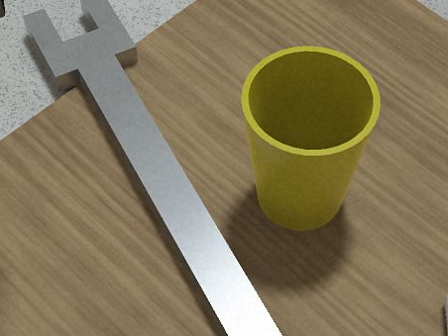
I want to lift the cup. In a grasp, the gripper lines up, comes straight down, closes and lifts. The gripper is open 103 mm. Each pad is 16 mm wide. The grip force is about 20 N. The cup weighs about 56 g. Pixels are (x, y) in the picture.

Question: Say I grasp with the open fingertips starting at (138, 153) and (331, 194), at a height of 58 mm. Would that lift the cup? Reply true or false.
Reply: false
